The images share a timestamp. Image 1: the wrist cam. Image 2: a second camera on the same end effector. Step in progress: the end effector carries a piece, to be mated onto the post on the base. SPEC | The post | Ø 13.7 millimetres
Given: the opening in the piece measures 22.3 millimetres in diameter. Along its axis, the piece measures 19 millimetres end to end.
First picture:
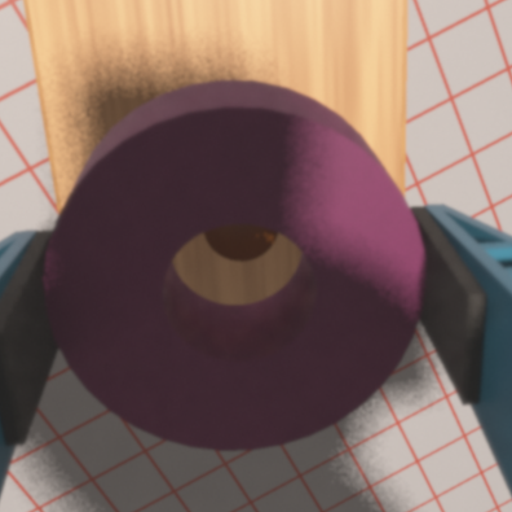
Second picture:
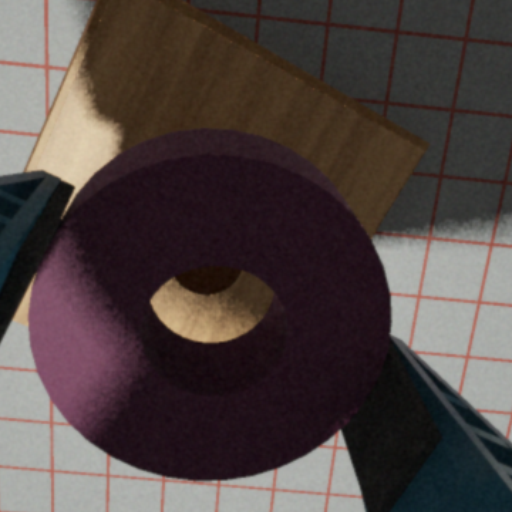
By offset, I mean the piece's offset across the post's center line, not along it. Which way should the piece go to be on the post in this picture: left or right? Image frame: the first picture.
right

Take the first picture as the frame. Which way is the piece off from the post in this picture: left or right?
left

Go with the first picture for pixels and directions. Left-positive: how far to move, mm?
-0.9 mm
